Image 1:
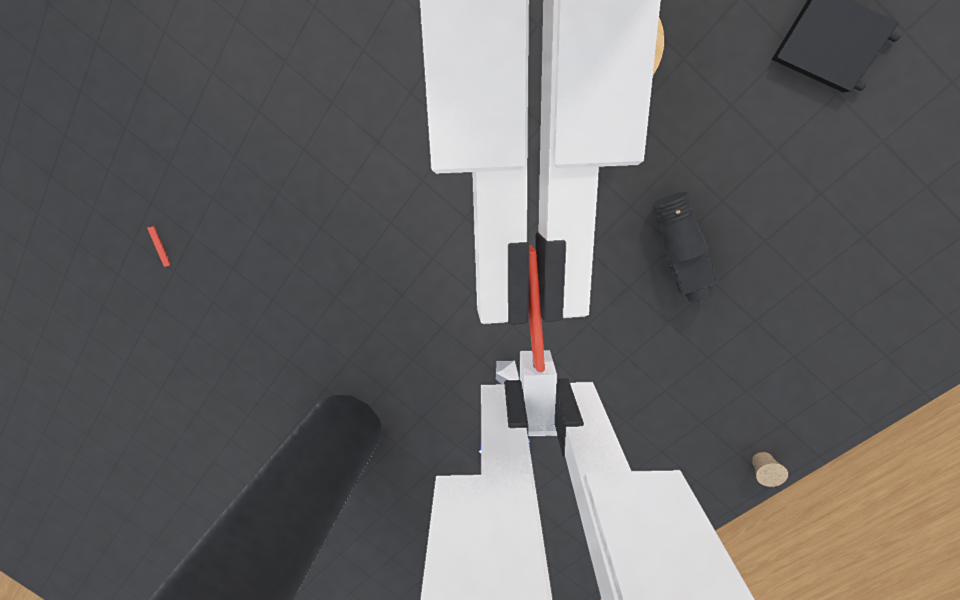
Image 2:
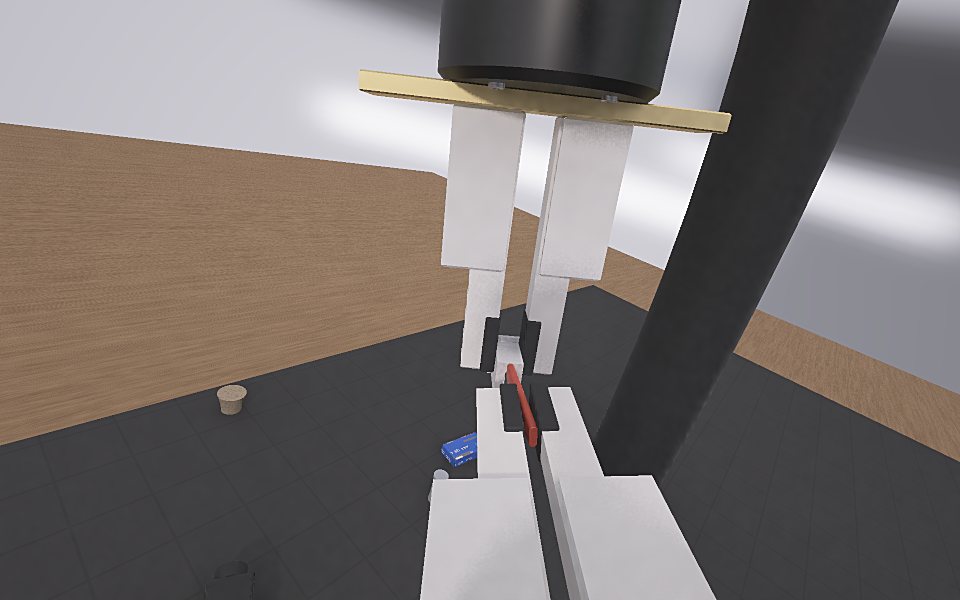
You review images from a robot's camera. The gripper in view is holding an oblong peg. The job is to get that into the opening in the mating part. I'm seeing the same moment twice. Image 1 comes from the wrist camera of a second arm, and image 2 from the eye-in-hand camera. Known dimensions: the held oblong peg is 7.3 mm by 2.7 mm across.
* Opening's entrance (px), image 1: [537, 362]
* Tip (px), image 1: [539, 366]
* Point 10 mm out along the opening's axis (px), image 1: [538, 335]
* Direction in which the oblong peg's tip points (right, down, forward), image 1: [0.12, 0.91, 0.39]
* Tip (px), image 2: [510, 371]
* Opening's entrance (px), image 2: [508, 380]
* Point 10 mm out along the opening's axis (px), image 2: [510, 393]
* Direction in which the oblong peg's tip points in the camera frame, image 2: [-0.11, -0.35, 0.93]
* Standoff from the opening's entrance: 1.3 mm
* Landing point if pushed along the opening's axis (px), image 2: [509, 370]
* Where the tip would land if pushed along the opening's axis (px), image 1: [539, 370]
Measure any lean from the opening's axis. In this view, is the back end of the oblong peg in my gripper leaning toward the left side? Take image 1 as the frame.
Yes
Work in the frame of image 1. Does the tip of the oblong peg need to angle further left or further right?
Further left
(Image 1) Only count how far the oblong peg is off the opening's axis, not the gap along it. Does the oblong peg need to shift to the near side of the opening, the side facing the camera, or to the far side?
far
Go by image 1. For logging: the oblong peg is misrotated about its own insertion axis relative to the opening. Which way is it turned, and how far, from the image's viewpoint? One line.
counterclockwise 6 degrees
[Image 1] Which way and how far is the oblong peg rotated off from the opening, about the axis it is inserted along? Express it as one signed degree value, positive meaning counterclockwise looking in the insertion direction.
+6°
